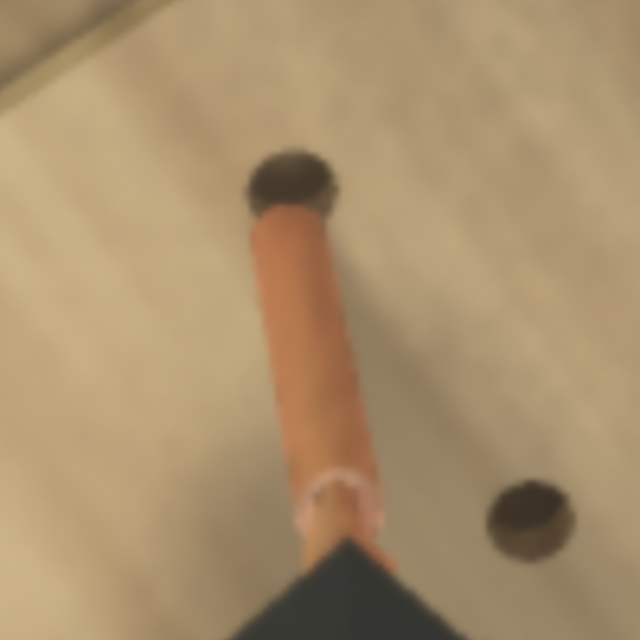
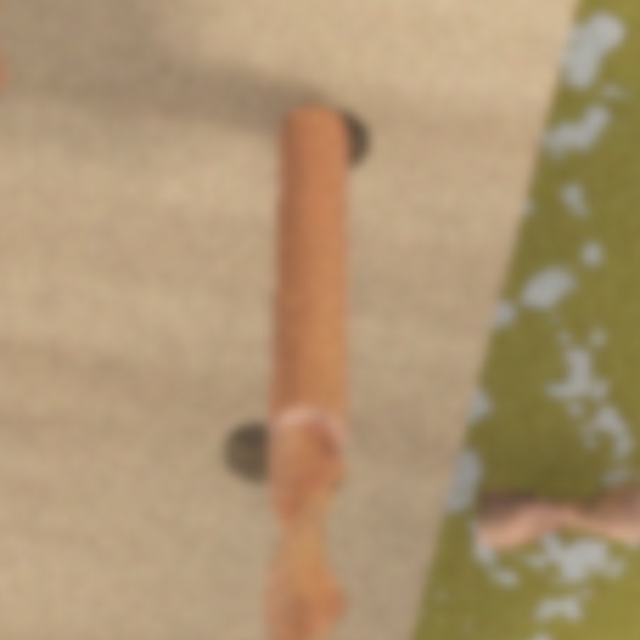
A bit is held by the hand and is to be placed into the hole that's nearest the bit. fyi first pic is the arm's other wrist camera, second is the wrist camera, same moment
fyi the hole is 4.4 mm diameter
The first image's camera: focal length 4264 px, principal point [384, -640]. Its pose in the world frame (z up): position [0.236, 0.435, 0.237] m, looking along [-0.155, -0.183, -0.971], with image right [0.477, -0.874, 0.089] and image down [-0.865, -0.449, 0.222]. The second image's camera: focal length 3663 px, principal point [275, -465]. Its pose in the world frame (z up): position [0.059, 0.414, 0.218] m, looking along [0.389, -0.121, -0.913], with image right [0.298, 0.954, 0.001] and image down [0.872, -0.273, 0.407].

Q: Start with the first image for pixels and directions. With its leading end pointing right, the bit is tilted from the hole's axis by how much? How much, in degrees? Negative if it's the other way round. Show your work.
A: Leading end at [288, 237]
20 mm back along its center line: [326, 437]
If it were straight, that would be at [319, 432]
The difference has a component of 5.9 px right
At about 23.17 px/mm, that's 5.9 / 23.17 = 0.3 mm
Its tail end leans asin(0.3 / 20) = 1° that way, so its leading end points left
Final answer: -1
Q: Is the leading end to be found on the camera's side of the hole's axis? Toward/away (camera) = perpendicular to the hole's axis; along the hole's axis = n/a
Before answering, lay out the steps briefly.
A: The first image: leading end at [288, 237], hole at [292, 192]
The second image: leading end at [312, 131], hole at [331, 142]
Let g be the gap along the axis, d the offset away from the first image's camera, and s the offset to the right in the first image
s ≈ -0.5 mm
In the first image it looks 2.0 mm out along the axis: 0.41 g + 0.91 d = 2.0
In the second image it looks -0.6 mm out along the axis: 0.55 g - 0.51 d + 0.66 s = -0.6
Solving: g = 1.1 mm, d = 1.7 mm
Final answer: No
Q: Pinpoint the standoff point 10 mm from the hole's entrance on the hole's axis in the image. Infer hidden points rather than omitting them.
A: [307, 282]
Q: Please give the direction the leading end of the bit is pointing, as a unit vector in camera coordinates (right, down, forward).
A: [-0.10, -0.23, 0.97]
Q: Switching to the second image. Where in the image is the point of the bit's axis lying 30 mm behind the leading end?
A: [307, 487]
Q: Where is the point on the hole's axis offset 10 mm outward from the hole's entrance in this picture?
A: [334, 248]
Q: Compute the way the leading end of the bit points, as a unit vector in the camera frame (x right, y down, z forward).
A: [0.02, -0.41, 0.91]
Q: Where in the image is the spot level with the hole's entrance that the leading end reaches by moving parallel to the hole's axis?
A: [312, 119]
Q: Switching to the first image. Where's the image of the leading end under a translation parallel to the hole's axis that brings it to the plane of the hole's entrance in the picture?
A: [286, 226]
